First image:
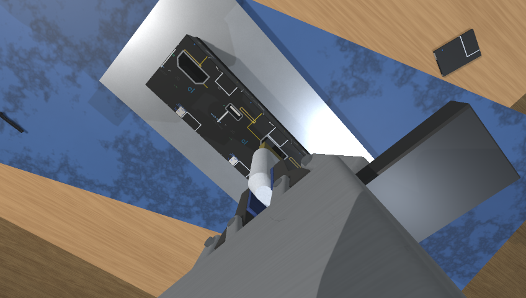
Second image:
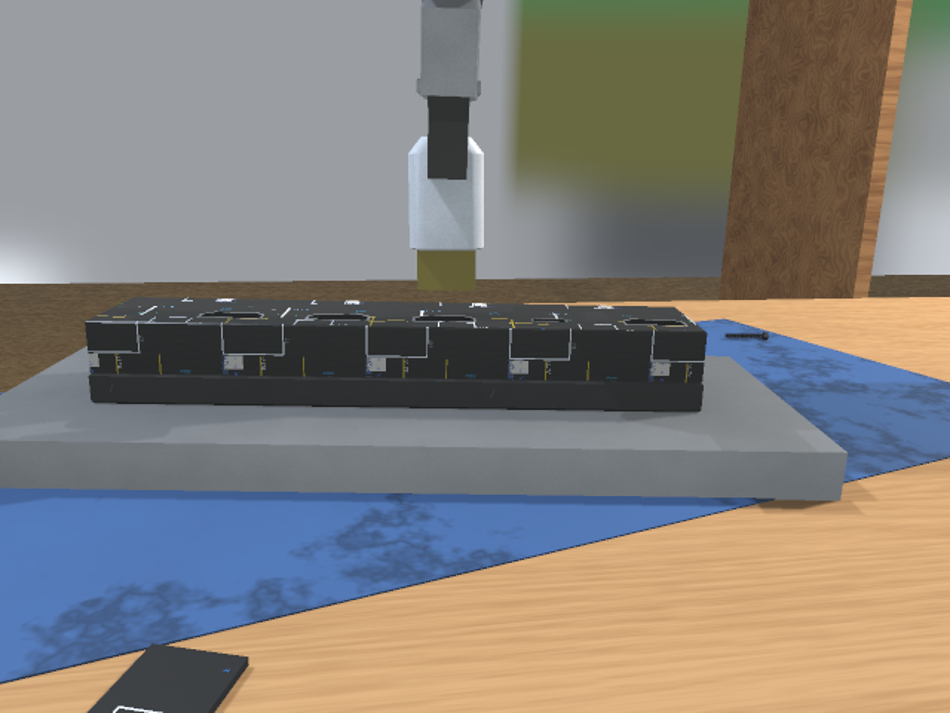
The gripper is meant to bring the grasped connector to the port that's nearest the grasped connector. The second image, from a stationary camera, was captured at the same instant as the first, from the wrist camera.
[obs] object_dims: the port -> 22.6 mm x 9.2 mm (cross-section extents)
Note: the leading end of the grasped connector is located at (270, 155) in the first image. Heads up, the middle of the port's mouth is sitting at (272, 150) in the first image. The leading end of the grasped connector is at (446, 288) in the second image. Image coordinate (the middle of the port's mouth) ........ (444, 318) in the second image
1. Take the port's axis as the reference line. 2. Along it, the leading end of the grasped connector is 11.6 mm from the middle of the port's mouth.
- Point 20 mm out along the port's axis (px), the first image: (272, 160)
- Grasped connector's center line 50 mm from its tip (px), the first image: (271, 192)
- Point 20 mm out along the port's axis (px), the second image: (444, 267)
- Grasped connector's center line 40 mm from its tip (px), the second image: (446, 183)
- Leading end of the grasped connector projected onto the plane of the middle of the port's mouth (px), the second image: (446, 318)
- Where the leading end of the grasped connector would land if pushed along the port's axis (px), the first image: (270, 150)
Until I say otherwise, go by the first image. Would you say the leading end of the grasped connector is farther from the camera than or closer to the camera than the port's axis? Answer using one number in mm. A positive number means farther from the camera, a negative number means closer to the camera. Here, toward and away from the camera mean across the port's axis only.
0
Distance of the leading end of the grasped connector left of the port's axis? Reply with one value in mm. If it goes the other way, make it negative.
1
